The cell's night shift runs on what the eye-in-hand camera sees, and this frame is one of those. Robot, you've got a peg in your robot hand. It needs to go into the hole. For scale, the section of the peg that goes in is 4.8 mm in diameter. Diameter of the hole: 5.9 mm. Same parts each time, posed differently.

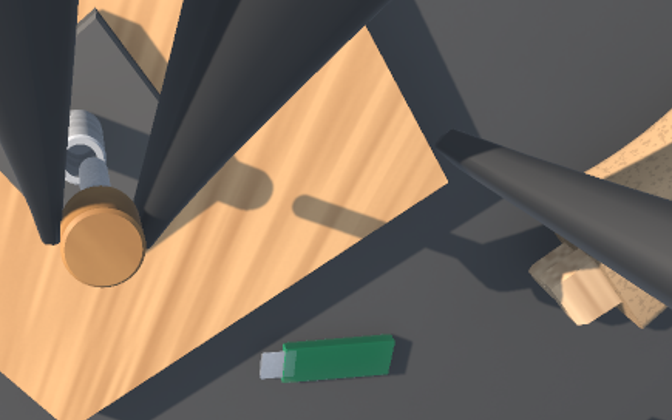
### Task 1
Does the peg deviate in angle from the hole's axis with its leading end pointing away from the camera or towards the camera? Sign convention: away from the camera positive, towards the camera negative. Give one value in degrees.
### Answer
4
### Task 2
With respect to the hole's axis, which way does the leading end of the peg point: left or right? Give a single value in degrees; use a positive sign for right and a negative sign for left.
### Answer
0

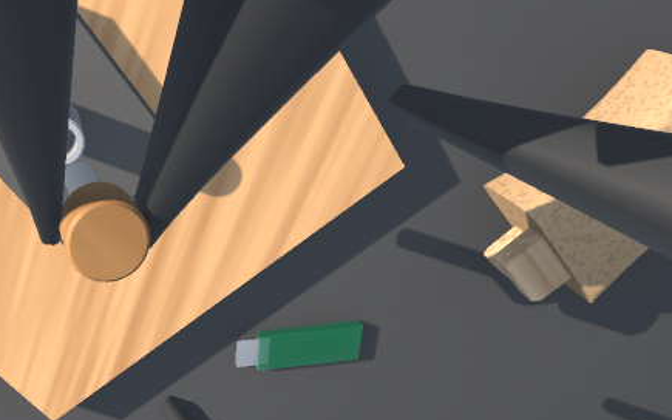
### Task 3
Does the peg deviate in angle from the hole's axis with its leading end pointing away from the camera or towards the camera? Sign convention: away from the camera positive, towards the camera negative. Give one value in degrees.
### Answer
3
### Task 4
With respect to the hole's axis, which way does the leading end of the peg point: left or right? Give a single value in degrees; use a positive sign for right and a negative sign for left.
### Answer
-4
